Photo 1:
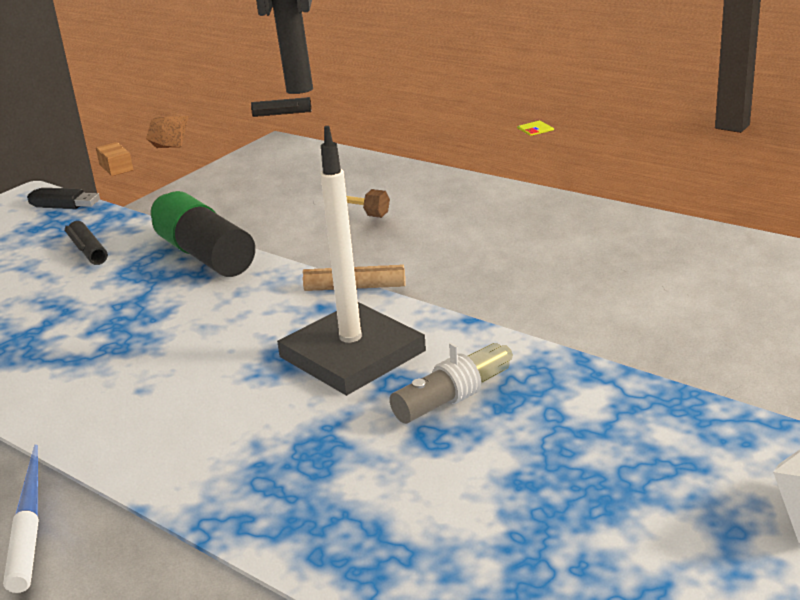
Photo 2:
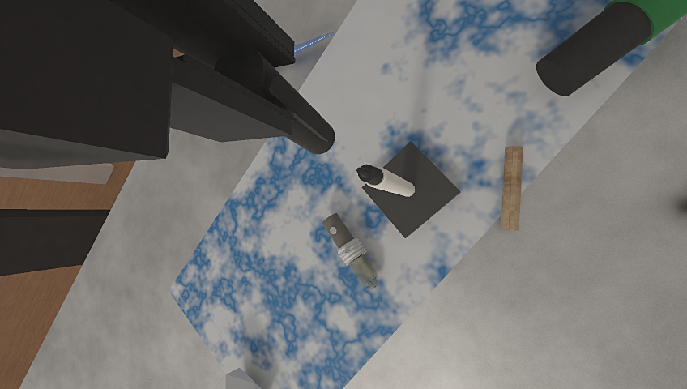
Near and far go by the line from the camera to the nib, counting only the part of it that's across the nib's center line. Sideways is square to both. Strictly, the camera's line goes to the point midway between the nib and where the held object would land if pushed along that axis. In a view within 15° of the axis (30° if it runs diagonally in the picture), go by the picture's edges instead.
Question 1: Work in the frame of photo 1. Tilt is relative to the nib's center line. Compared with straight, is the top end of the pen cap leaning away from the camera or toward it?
Away
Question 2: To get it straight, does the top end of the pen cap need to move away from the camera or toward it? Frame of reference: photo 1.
Toward
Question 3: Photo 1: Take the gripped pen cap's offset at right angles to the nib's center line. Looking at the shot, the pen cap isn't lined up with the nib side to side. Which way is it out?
Left
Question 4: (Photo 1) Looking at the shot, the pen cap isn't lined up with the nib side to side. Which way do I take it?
Right
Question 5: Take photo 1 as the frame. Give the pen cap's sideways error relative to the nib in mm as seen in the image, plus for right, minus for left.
-9.9 mm
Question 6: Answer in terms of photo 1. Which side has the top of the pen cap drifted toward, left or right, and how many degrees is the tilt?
Left, 1.8°
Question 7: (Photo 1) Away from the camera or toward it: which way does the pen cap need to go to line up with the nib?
away
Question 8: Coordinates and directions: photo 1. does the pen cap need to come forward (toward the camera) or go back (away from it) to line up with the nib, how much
back, 7.3 mm
